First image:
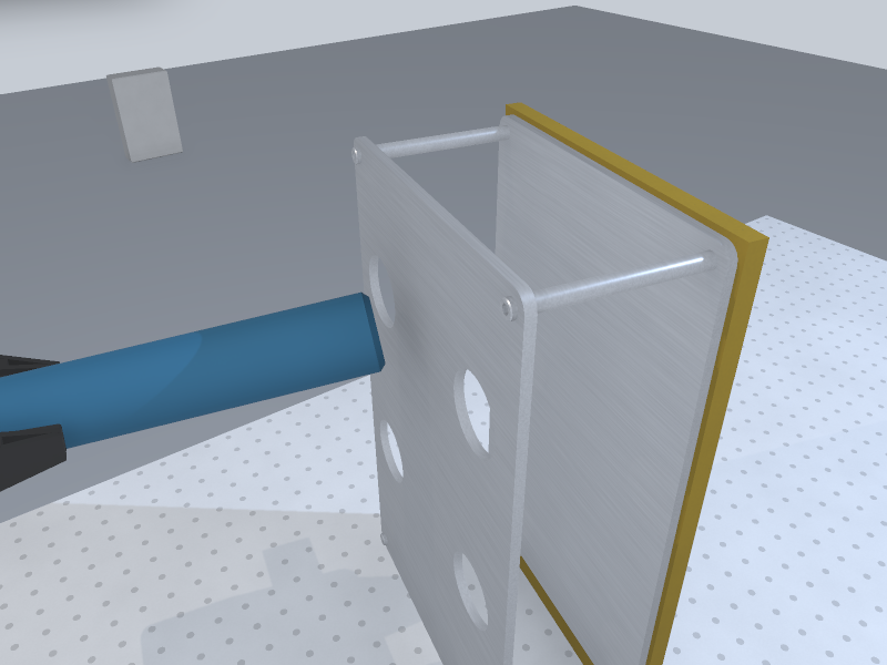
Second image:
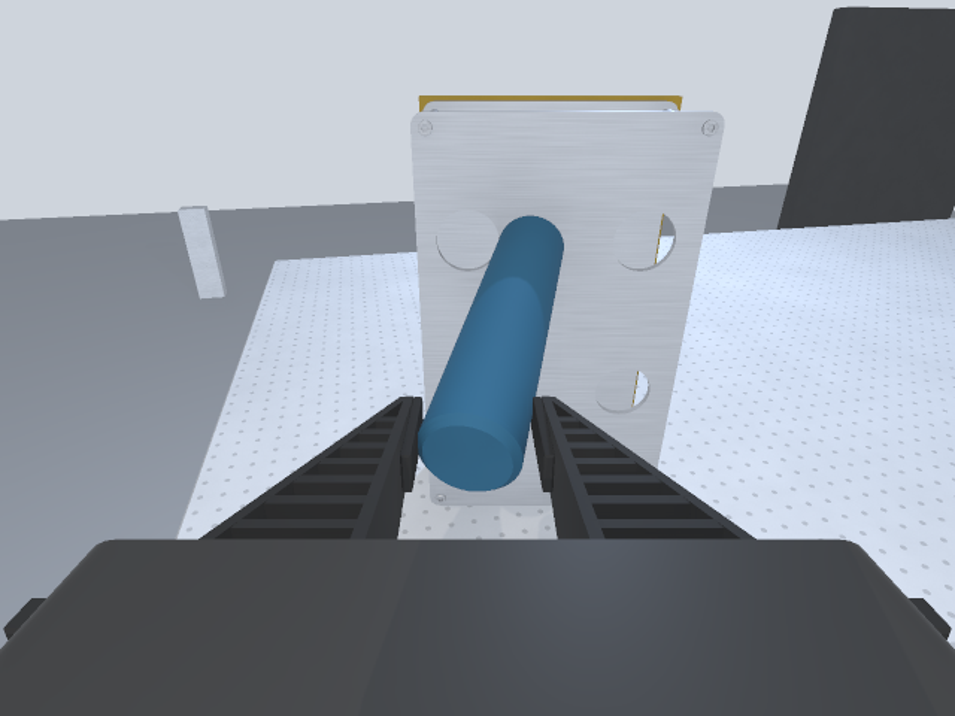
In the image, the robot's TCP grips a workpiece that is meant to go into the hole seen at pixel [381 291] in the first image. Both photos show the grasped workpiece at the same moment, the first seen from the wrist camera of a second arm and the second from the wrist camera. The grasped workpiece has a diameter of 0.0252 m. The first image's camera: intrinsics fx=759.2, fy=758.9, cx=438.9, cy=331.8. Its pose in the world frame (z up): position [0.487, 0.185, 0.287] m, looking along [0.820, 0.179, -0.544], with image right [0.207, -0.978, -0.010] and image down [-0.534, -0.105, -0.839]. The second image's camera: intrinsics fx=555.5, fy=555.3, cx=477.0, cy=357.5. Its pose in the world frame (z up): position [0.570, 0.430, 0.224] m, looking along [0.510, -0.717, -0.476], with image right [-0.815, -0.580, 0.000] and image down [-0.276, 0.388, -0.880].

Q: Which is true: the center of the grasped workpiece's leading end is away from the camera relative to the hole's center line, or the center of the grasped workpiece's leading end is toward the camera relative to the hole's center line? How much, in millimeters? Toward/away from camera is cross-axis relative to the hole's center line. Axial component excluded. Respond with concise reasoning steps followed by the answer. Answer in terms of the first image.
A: The first image: leading end at (377, 330), hole at (381, 291)
The second image: leading end at (531, 244), hole at (467, 241)
Let g be the gap along the axis, d the offset away from the first image's camera, and s the offset downward in the first image
s ≈ 11.9 mm
In the first image it looks 3.9 mm out along the axis: 0.96 g + 0.27 d - 0.01 s = 3.9
In the second image it looks 24.9 mm across the axis (right is positive): -0.81 d + 0.59 s = 24.9
Solving: g = 10.4 mm, d = -22.1 mm
Final answer: toward, 22.1 mm
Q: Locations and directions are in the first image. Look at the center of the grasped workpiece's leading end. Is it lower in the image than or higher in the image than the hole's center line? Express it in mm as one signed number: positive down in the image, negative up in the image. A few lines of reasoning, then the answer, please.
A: Leading end at (377, 330), hole at (381, 291)
Gap along the axis ≈ 10.4 mm
Pushed straight in, it lands at (408, 323)
Its miss has a component of 36.5 px down in the image
Scale that way ≈ 3.07 px/mm
Offset = 36.5 / 3.07 = 11.9 mm
Final answer: 11.9
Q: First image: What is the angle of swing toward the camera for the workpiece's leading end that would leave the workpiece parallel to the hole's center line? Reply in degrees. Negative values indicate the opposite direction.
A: -14
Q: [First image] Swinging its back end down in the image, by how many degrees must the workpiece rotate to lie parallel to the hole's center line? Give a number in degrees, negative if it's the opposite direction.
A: -1
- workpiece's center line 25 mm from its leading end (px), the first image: (297, 349)
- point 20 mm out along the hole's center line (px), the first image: (324, 304)
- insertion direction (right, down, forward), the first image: [0.92, -0.22, 0.33]
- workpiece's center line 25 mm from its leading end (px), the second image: (522, 274)
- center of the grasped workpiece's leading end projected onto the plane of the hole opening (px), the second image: (529, 237)
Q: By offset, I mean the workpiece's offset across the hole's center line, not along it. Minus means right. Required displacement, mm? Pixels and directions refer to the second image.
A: 25.1 mm
